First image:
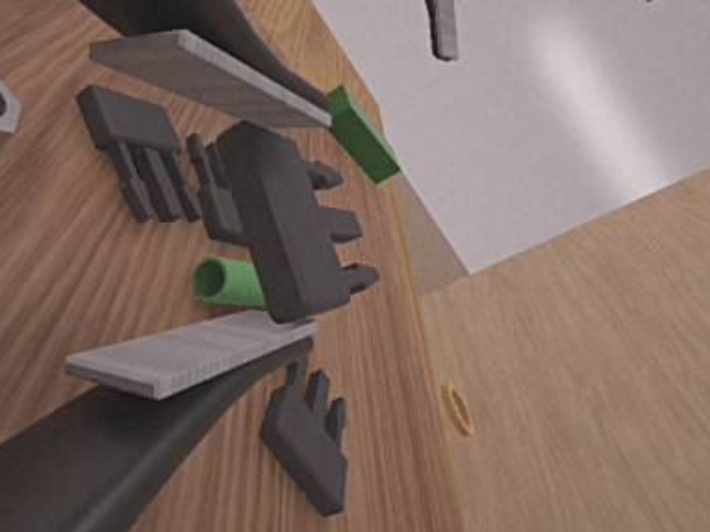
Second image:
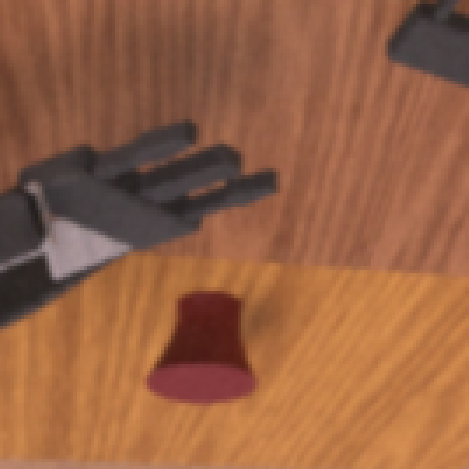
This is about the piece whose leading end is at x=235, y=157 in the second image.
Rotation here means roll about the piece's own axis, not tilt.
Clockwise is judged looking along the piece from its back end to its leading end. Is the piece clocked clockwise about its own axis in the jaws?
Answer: no

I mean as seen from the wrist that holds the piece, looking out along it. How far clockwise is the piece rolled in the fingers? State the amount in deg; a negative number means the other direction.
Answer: -26

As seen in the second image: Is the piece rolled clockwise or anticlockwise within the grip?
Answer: clockwise

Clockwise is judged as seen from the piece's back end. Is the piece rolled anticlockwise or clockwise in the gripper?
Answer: anticlockwise
